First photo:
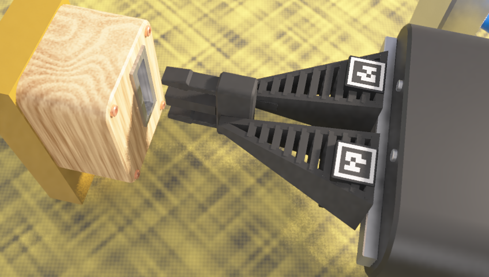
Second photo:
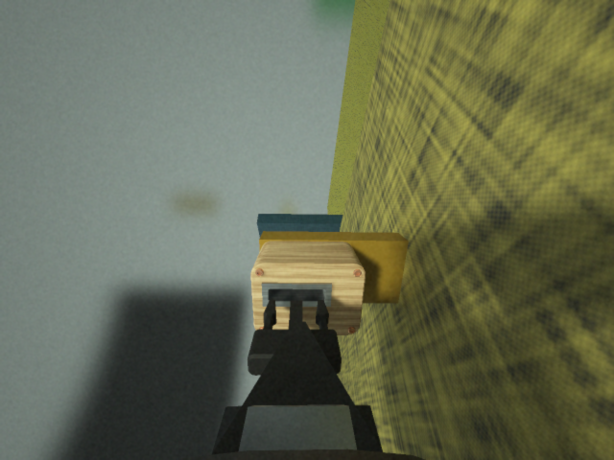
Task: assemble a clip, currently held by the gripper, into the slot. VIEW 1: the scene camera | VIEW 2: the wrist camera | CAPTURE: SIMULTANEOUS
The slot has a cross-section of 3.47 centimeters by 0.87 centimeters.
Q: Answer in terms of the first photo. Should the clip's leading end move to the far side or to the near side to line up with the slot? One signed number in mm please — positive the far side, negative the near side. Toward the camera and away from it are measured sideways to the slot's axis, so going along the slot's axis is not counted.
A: 0
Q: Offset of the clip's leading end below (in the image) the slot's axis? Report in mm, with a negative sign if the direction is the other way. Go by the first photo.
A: 0
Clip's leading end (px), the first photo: (167, 93)
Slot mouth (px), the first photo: (145, 88)
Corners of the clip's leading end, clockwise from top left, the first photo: (166, 65), (173, 104), (168, 118), (161, 80)
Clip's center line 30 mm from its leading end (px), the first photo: (232, 106)
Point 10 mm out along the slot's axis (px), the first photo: (167, 93)
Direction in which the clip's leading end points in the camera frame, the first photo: [-0.98, -0.21, 0.07]
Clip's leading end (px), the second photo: (296, 305)
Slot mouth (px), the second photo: (296, 295)
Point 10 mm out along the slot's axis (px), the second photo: (296, 305)
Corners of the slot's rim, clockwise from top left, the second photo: (267, 289), (325, 289), (325, 301), (268, 301)
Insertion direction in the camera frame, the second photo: [-0.02, -0.31, 0.95]
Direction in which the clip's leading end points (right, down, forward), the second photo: [-0.02, -0.31, 0.95]
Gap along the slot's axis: 10 mm
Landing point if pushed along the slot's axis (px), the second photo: (296, 295)
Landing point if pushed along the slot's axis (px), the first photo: (145, 88)
